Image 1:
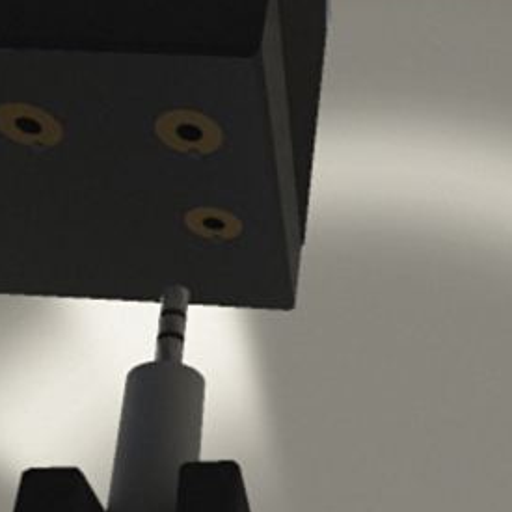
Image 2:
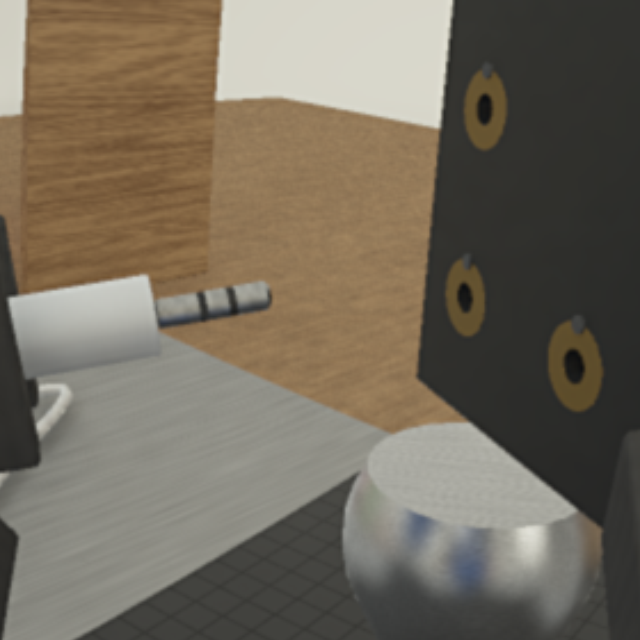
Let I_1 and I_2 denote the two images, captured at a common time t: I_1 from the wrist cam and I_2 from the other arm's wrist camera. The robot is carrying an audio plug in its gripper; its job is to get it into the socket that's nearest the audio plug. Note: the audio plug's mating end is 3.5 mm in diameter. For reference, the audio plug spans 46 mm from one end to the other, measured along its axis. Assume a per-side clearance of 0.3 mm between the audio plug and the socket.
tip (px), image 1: (176, 290)
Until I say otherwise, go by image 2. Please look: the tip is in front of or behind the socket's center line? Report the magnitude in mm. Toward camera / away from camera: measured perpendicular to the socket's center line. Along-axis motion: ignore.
1.6 mm behind
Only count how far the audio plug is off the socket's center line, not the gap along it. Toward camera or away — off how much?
1.6 mm away from the camera.
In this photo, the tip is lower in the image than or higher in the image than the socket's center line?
higher
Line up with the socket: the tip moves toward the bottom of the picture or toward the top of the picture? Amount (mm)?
1.9 mm down
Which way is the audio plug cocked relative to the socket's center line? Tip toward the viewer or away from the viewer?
toward
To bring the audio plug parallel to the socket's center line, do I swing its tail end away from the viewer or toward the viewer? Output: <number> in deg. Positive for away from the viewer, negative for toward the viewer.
-9.3
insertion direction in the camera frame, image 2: [0.86, -0.02, 0.51]
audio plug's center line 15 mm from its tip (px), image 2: (145, 316)
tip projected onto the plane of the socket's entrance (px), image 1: (205, 138)
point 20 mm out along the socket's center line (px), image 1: (165, 248)
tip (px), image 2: (269, 294)
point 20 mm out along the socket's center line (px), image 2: (319, 308)
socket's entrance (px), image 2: (465, 297)
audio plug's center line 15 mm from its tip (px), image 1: (165, 389)
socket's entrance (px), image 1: (189, 132)
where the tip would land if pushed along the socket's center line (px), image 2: (457, 283)
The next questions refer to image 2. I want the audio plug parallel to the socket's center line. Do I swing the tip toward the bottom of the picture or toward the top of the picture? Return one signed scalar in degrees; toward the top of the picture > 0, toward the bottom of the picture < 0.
-6.6
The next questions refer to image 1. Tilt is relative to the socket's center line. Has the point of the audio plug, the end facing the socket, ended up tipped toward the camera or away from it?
Away from it
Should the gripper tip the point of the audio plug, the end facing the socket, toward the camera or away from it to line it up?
Toward the camera
